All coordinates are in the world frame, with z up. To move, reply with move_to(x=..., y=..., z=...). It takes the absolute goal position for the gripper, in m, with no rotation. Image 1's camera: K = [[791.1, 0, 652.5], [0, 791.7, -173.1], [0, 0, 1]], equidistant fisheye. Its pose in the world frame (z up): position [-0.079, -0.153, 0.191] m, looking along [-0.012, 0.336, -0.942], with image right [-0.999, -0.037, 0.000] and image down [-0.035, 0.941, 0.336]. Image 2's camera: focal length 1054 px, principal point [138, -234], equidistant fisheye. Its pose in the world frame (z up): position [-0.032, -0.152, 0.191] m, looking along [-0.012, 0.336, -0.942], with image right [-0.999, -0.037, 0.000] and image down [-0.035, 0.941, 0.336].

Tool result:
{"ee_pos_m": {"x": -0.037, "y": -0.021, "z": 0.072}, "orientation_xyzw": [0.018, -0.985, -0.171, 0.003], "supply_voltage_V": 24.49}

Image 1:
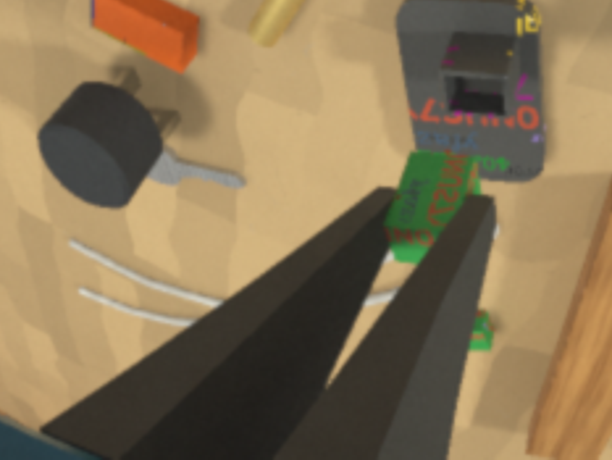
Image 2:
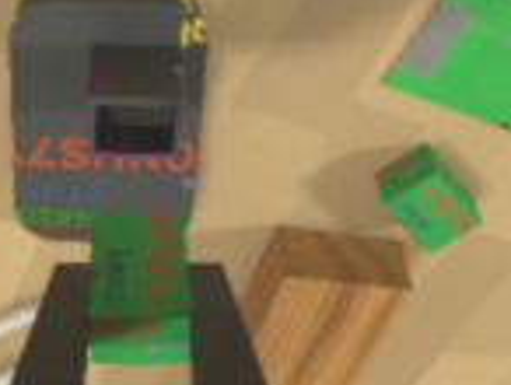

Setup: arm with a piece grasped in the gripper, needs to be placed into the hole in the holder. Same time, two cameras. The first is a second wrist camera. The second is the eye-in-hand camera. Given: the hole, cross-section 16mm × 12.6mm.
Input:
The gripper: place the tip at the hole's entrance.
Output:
move_to(x=-0.036, y=-0.015, z=0.036)
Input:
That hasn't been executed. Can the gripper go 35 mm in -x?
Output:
move_to(x=-0.072, y=-0.021, z=0.072)
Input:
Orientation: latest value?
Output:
[0.018, -0.985, -0.171, 0.003]
